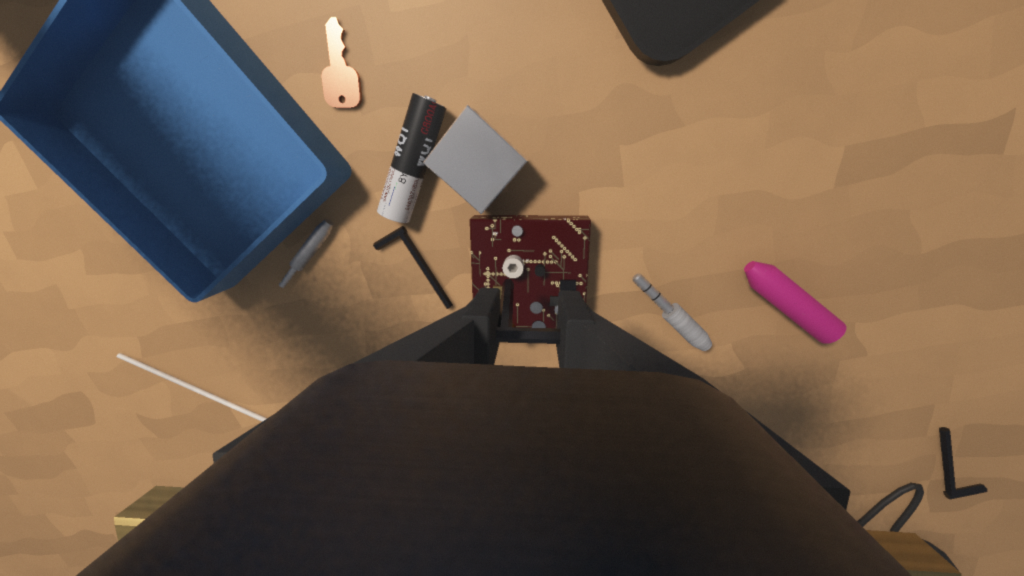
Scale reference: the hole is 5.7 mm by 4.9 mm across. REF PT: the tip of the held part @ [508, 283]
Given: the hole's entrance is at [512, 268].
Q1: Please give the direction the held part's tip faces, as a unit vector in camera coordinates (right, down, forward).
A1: [0.02, -0.33, 0.94]
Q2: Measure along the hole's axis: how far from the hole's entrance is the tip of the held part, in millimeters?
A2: 28.5 mm
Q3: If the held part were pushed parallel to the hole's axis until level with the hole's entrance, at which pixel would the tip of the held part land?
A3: [513, 267]
